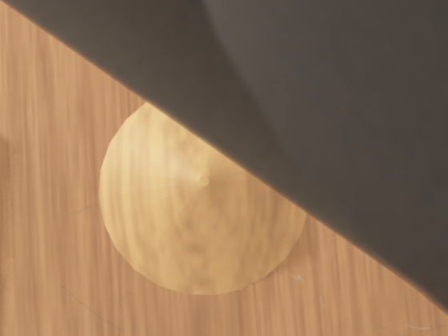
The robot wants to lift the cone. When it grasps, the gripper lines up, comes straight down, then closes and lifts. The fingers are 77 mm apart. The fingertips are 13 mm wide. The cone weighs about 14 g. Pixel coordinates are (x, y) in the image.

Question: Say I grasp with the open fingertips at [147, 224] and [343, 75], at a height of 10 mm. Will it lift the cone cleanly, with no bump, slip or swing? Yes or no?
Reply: No
